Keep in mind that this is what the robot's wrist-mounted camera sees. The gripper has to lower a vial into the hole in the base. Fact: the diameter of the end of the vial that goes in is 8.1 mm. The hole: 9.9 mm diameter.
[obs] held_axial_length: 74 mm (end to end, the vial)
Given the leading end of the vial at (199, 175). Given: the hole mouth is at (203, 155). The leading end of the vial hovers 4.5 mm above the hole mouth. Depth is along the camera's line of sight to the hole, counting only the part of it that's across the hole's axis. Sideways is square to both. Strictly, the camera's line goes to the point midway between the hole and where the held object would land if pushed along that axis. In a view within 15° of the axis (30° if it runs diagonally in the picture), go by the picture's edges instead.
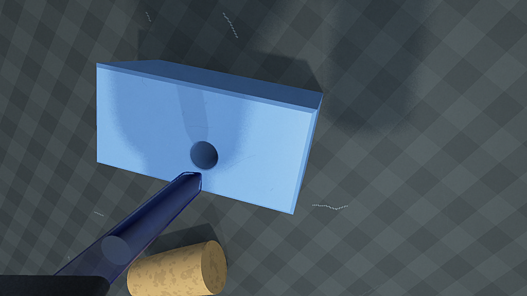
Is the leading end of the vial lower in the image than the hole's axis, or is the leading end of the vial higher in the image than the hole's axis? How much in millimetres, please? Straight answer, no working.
3.9 mm lower
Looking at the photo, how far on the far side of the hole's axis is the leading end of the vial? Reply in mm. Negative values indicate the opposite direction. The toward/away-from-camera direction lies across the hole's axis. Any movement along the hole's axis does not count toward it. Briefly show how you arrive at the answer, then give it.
Tip at (199, 175), hole at (203, 155)
Gap along the axis ≈ 4.5 mm
Pushed straight in, it lands at (204, 170)
Its miss has a component of 8.4 px farther from the camera
Scale that way ≈ 2.63 px/mm
Offset = 8.4 / 2.63 = 3.2 mm
So: 3.2
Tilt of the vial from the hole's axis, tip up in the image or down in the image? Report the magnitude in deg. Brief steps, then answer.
Tip at (199, 175)
30 mm back along its center line: (146, 222)
If it were straight, that would be at (146, 222)
The difference has a component of 0.7 px down in the image
At about 4.29 px/mm, that's 0.7 / 4.29 = 0.2 mm
Its back end leans asin(0.2 / 30) = 0° that way
So: 0°
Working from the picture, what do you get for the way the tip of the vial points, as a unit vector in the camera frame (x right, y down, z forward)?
[0.22, -0.29, 0.93]
